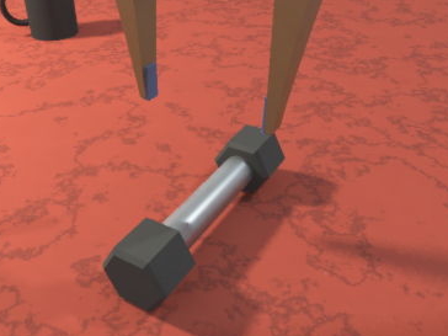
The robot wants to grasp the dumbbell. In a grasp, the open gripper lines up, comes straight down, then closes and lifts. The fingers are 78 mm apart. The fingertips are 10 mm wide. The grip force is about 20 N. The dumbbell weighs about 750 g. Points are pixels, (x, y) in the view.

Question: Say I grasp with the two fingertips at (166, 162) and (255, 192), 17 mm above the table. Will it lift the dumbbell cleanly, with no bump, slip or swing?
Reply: No.
